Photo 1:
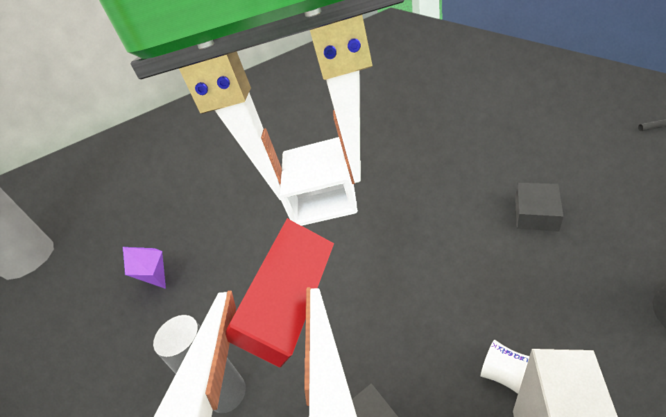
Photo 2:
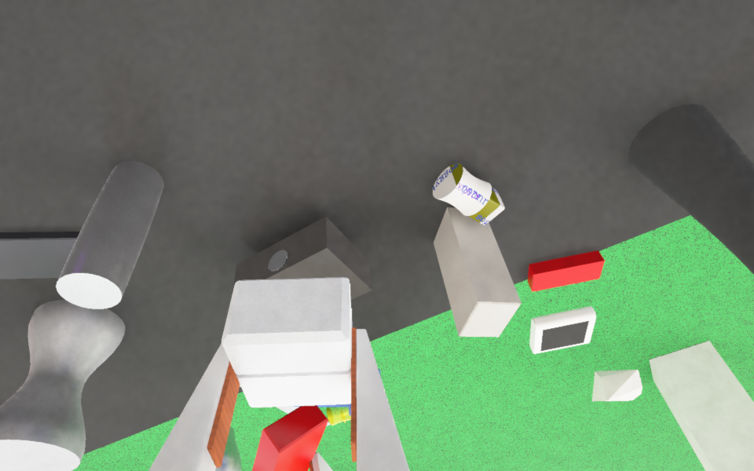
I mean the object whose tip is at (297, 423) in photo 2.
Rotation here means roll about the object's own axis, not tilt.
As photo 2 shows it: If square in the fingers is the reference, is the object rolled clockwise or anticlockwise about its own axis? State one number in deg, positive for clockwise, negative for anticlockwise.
-27

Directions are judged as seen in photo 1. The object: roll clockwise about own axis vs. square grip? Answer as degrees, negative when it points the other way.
27

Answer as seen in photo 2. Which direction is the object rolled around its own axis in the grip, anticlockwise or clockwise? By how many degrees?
anticlockwise, 27°

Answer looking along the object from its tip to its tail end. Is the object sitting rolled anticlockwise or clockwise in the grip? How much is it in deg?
anticlockwise, 27°
